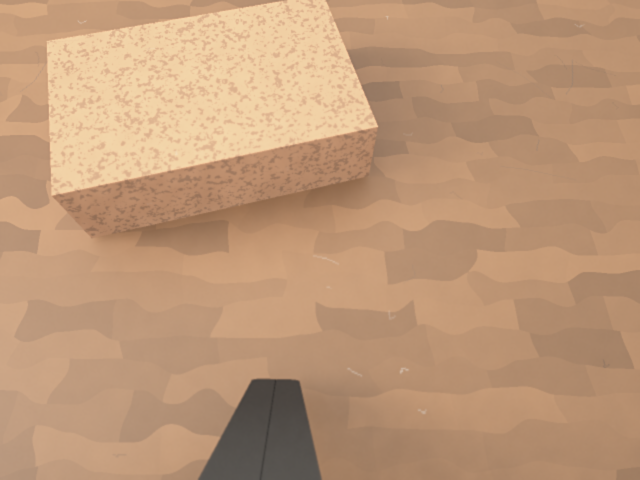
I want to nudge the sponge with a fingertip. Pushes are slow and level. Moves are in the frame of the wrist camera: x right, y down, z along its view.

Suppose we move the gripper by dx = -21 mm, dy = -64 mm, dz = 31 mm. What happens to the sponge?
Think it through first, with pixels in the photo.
The push goes from [276, 384] to [222, 161].
In the photo, it goes mostly up.
The center of mass is at [212, 110]. Projected to the push's height, it's at [215, 119].
The push's line passes through the center of mass.
Pushing up, through the center of mass, slides it with almost no turn.
Answer: It slides along with almost no turn.

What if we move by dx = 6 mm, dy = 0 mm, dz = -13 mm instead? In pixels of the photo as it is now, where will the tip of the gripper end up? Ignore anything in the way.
[297, 400]
